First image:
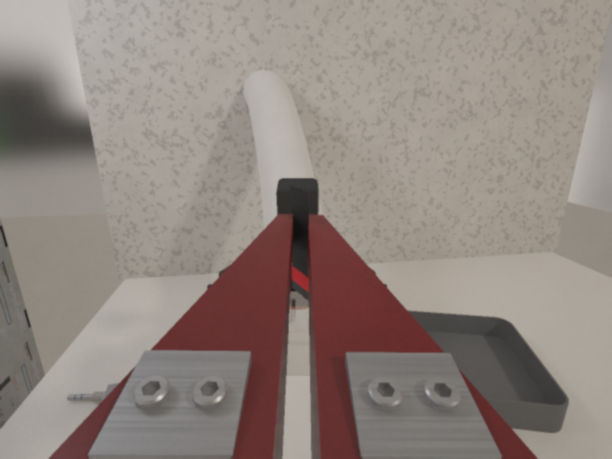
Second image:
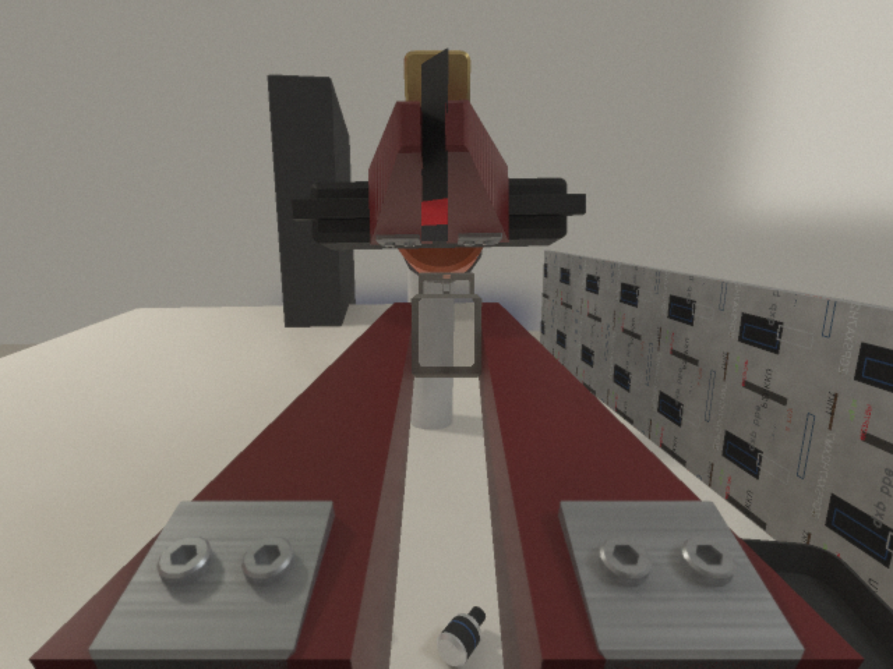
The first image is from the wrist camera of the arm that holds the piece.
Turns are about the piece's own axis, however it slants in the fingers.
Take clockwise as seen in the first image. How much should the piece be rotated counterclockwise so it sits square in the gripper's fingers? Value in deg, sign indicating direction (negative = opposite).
-31
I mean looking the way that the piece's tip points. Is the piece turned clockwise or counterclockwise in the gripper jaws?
counterclockwise
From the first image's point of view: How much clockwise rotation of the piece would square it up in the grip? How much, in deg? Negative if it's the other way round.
31
